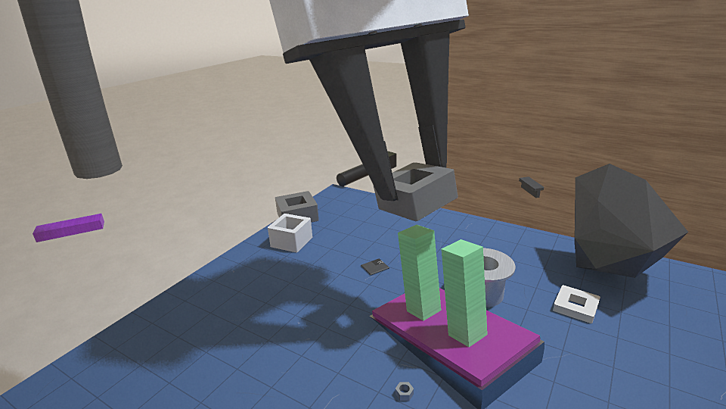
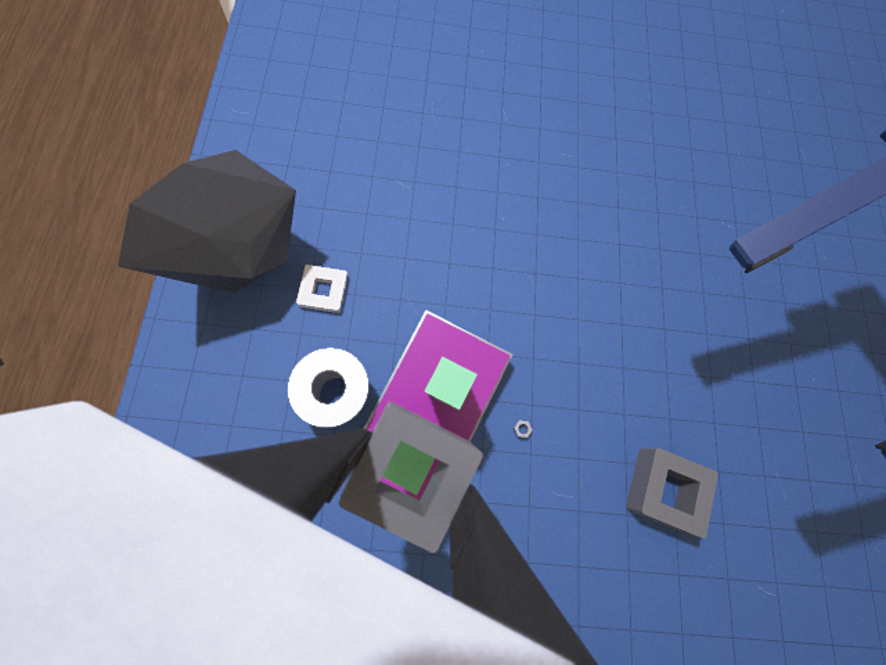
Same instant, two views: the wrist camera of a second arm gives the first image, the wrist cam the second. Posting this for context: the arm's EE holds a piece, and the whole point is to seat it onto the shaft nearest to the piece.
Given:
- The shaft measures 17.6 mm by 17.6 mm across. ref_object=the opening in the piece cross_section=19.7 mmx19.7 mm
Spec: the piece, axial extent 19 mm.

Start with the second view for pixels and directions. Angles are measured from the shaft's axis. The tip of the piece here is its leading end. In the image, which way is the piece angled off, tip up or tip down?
Tip up
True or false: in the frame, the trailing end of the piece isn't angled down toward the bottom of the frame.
False
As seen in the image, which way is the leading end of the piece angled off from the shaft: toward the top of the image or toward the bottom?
top
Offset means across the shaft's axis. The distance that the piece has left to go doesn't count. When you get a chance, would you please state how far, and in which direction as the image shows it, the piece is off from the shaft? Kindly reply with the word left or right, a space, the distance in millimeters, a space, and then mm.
right 1.7 mm
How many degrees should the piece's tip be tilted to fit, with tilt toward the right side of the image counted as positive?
6°
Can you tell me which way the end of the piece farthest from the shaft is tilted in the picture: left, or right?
Right
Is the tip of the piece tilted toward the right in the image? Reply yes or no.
no
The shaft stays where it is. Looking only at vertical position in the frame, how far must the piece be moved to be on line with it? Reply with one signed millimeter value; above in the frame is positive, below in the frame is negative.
-4.1 mm
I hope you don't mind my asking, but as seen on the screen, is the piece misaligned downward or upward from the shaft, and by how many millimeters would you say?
Upward, 4.1 mm
